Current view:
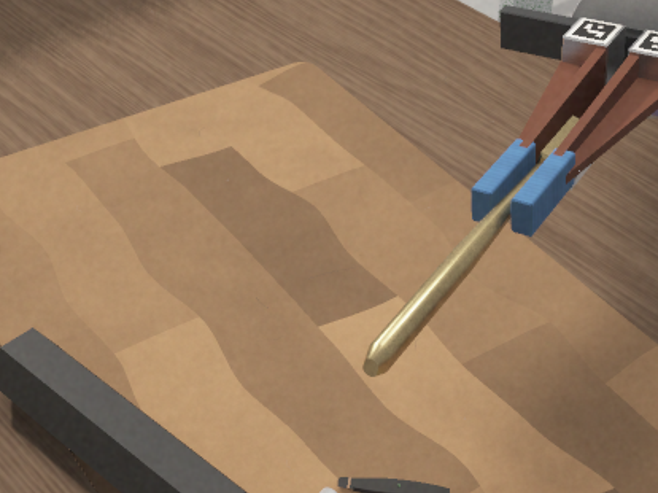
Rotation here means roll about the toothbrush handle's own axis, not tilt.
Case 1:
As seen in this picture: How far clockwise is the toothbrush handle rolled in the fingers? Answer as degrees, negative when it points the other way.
18.4
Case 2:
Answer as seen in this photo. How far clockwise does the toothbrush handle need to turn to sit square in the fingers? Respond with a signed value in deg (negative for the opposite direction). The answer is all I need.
-18.4
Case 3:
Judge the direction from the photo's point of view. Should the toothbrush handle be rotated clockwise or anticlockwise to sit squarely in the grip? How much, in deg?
Anticlockwise, 18.4°
